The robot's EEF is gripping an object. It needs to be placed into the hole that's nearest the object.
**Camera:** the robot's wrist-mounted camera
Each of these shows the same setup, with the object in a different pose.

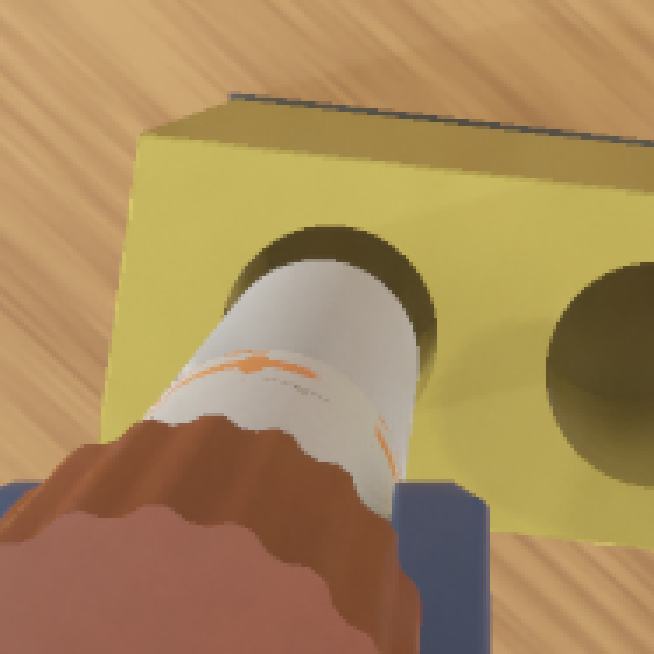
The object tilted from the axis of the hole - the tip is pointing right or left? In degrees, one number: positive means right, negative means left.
0

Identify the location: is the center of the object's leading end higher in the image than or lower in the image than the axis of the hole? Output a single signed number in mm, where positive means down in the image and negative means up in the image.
0.0

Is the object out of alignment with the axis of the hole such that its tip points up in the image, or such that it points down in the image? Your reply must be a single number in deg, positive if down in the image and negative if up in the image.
0
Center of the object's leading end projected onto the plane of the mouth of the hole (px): [329, 336]

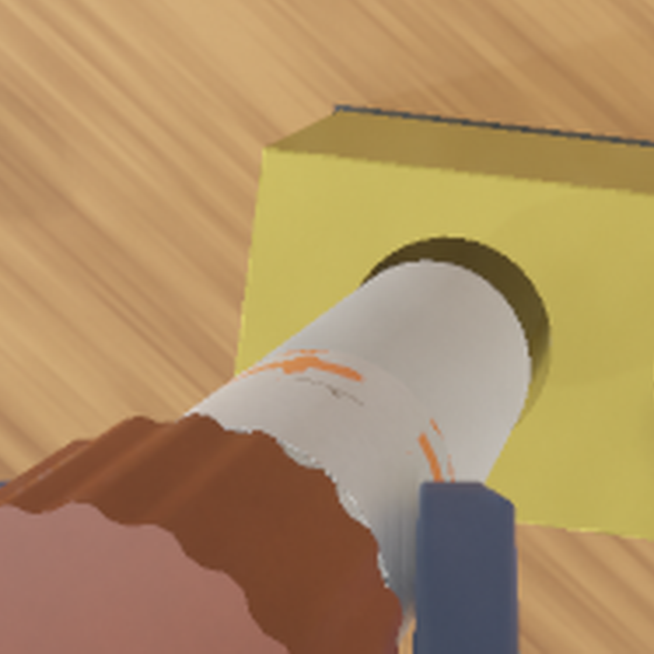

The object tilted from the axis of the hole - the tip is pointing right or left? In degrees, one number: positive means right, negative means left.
7

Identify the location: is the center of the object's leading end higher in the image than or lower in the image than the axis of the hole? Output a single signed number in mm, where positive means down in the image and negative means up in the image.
-1.8

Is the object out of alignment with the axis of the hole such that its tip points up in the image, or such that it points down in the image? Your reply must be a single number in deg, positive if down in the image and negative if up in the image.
0
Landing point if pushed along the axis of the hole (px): [442, 324]

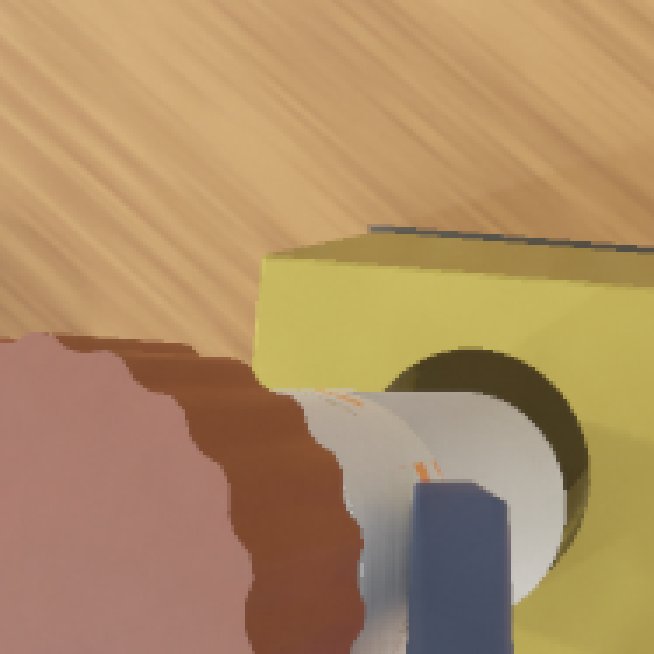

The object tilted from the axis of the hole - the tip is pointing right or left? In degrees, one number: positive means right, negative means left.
8

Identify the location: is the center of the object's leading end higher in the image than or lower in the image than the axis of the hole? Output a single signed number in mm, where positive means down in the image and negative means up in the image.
1.8

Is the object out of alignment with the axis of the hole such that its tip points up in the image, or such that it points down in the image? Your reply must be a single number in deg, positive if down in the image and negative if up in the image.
7
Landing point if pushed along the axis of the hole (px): [469, 494]

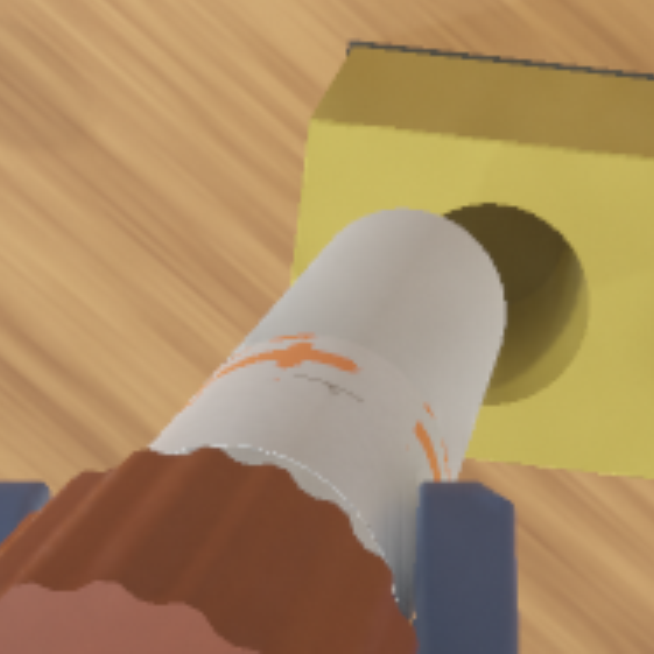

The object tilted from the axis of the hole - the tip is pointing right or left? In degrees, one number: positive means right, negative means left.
7

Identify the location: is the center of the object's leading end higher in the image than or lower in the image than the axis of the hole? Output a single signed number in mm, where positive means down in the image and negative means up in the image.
-6.0

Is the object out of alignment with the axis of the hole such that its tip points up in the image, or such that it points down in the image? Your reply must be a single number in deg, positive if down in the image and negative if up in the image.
0
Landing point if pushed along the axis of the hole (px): [415, 243]

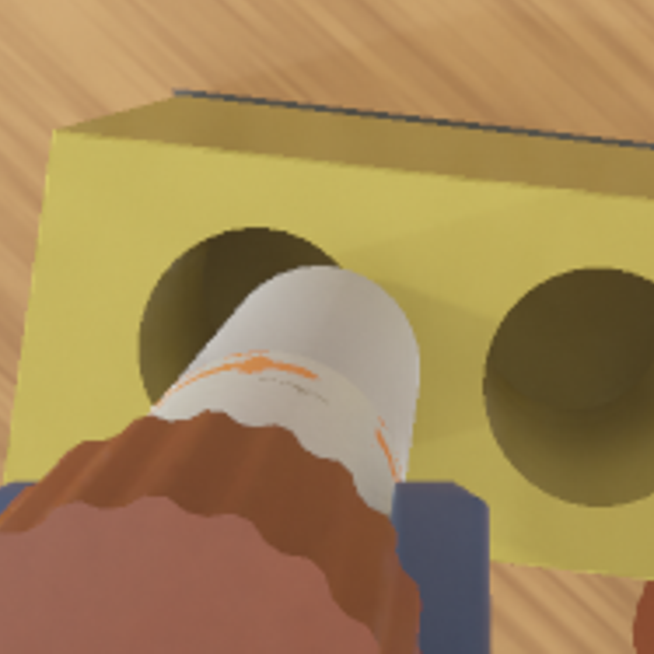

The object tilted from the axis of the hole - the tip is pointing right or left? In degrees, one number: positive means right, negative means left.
0

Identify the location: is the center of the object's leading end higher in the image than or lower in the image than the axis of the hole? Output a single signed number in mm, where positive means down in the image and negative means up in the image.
1.5

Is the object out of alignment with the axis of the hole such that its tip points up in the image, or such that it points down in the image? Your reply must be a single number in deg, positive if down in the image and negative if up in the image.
1
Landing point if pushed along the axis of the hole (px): [321, 363]

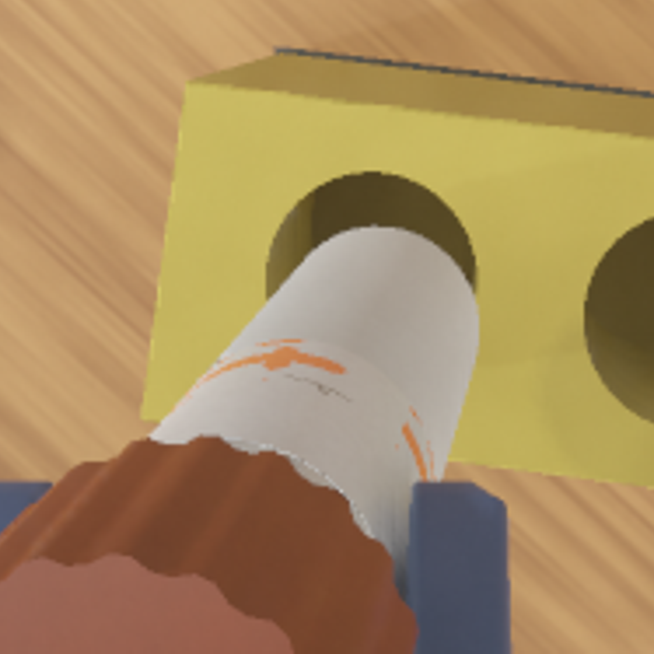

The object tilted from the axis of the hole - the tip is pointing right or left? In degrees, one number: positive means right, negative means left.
3

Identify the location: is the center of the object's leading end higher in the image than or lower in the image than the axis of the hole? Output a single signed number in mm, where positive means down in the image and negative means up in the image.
1.4

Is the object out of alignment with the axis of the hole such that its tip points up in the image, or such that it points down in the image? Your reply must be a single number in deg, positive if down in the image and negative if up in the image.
-2
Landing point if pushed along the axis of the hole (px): [392, 295]

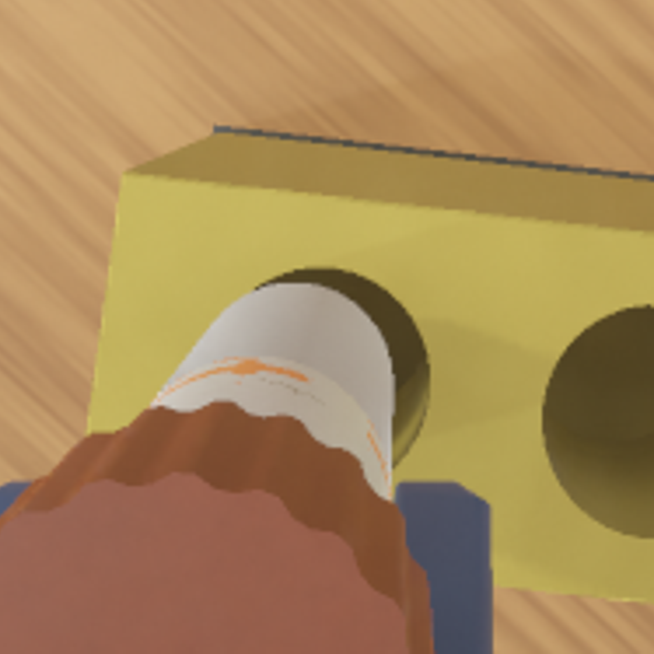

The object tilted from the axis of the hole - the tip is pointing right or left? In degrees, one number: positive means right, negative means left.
-2

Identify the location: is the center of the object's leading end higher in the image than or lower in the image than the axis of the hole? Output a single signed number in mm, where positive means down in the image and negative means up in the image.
-1.1

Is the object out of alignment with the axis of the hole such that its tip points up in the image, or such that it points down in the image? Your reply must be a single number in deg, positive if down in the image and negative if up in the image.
1
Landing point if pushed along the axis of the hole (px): [299, 369]

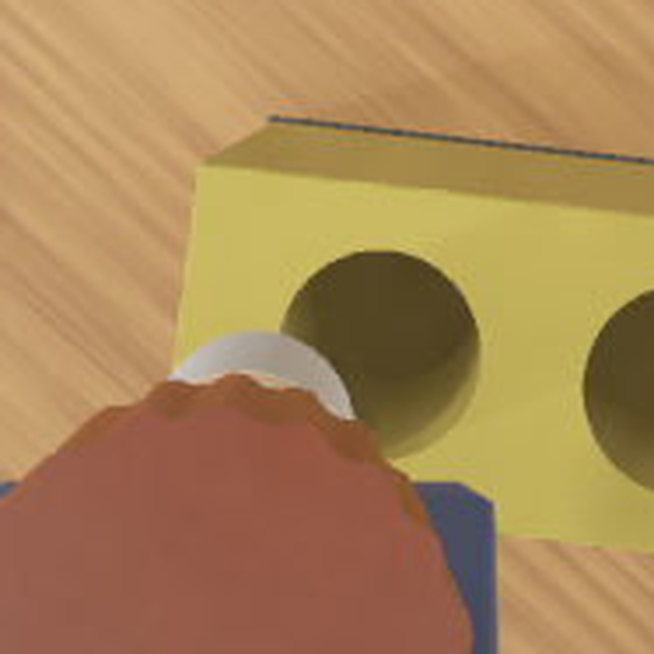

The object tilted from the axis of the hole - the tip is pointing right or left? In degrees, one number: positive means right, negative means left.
-6

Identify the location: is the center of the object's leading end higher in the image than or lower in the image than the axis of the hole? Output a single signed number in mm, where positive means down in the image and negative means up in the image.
2.5

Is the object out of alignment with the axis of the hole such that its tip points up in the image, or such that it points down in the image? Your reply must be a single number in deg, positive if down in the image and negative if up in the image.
7
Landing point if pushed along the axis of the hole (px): [281, 380]
